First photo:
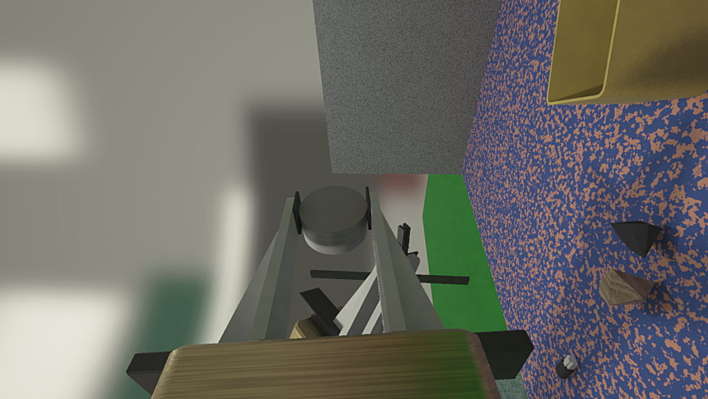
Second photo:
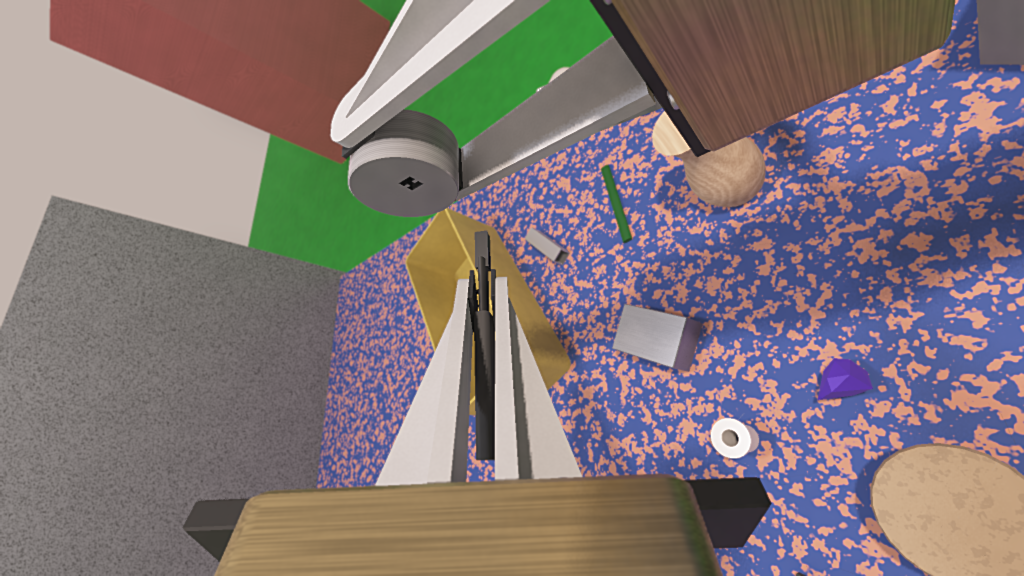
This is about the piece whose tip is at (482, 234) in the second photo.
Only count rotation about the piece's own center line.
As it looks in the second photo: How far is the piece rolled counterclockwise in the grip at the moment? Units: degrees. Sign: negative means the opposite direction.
9
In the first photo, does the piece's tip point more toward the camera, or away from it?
Toward
